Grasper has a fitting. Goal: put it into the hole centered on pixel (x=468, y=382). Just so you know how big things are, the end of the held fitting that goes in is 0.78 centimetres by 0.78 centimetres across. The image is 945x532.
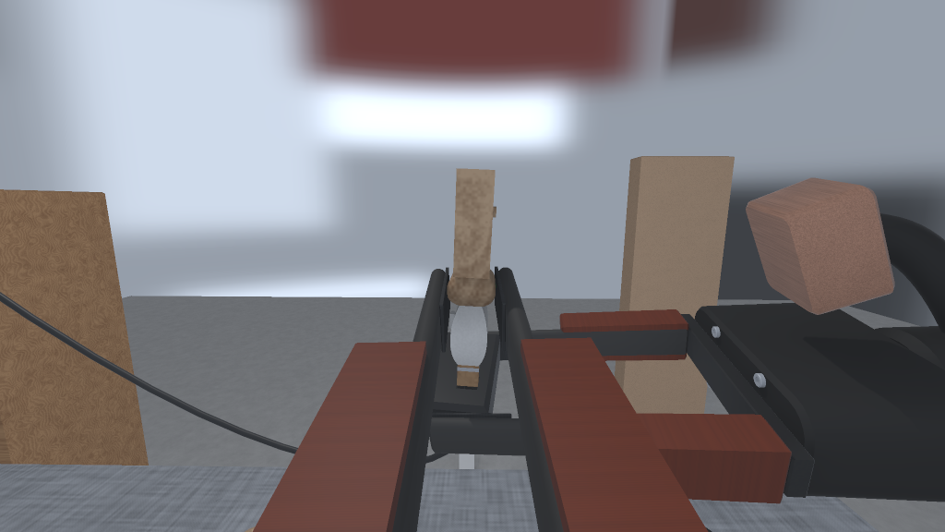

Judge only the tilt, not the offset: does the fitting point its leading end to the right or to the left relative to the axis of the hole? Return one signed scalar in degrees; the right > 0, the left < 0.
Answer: -4
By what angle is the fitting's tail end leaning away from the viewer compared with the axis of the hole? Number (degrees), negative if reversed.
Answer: 7
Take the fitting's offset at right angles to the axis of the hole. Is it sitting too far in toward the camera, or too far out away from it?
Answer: Too far in toward the camera
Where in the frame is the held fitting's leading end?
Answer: x=468, y=381
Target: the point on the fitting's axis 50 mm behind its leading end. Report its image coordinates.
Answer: x=473, y=250
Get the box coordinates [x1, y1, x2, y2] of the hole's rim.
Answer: [456, 375, 479, 389]
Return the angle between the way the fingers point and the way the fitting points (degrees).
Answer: 96°
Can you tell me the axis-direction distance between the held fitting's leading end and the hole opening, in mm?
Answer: 11 mm
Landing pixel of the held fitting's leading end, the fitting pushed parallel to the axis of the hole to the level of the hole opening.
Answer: x=468, y=403
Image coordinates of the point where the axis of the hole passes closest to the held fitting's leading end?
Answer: x=467, y=360
